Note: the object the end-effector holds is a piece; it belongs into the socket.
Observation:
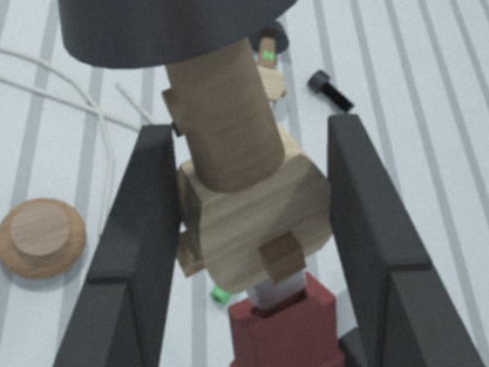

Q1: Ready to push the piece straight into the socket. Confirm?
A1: Not yet. Swing the piece's back end 7° to the right and 18° away from the viewer, pivoting on its tip. Turn it 7° anticlockwise, as seen from its back end. Then slide it straight in.

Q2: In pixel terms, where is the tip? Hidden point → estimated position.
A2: (281, 292)

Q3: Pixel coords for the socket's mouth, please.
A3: (281, 302)

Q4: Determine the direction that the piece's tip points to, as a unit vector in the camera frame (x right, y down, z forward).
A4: [0.23, 0.72, 0.66]

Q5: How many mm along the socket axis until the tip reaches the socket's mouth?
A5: 3.1 mm

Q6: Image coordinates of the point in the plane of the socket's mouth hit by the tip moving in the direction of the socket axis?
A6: (281, 302)

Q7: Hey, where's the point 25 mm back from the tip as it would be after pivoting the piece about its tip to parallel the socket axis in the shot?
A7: (273, 201)
